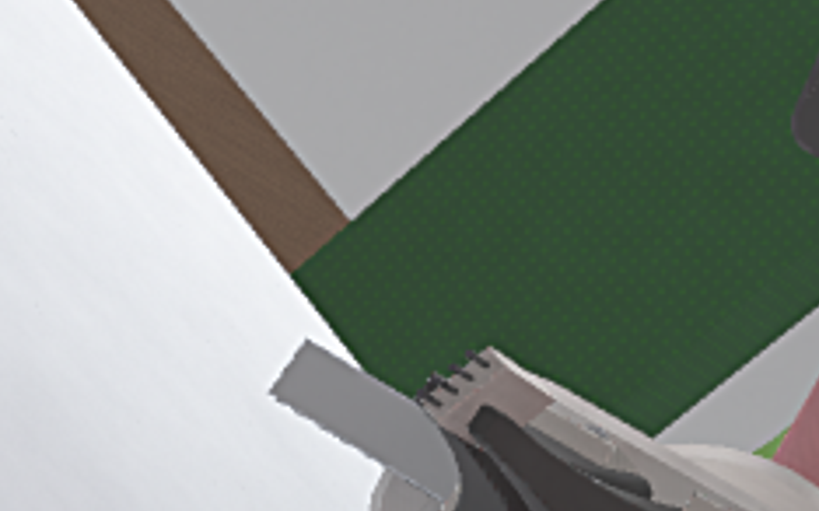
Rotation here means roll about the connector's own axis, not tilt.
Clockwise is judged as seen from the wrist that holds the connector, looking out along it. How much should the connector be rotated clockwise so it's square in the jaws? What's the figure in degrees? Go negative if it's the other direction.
19
